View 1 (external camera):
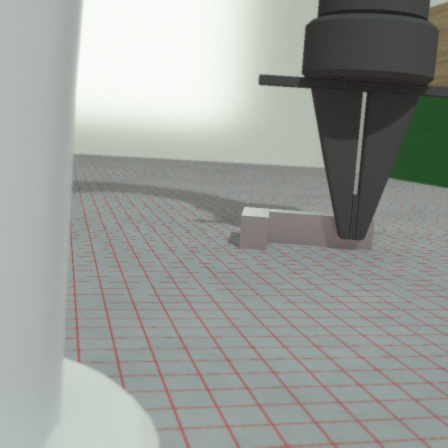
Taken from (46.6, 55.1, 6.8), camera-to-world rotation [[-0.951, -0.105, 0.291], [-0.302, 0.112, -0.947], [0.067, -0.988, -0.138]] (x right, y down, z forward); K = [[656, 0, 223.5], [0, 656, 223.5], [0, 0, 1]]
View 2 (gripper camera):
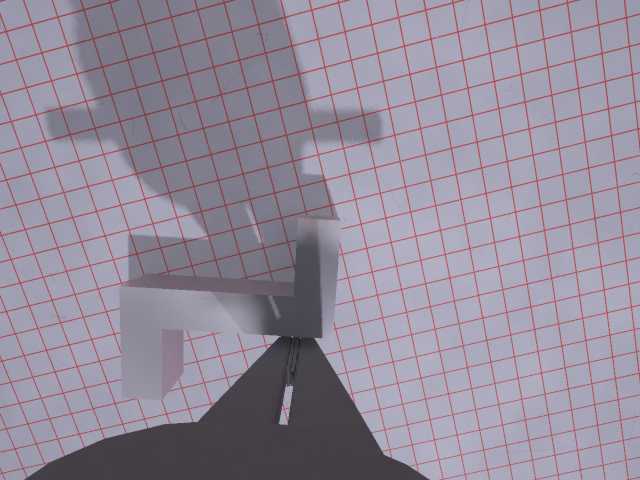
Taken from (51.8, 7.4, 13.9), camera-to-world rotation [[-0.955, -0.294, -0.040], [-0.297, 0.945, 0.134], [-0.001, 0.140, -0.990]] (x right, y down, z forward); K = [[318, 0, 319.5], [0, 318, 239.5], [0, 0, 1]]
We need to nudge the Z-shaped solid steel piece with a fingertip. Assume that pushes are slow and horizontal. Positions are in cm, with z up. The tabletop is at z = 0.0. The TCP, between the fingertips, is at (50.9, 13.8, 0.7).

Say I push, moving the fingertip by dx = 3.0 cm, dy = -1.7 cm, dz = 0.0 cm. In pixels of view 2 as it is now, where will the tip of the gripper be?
(241, 285)

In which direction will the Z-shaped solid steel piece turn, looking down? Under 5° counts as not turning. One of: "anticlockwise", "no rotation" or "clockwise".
anticlockwise

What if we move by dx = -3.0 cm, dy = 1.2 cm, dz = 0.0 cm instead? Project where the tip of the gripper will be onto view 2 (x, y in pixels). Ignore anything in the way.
(353, 384)

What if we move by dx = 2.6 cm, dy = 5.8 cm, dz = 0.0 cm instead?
(205, 440)
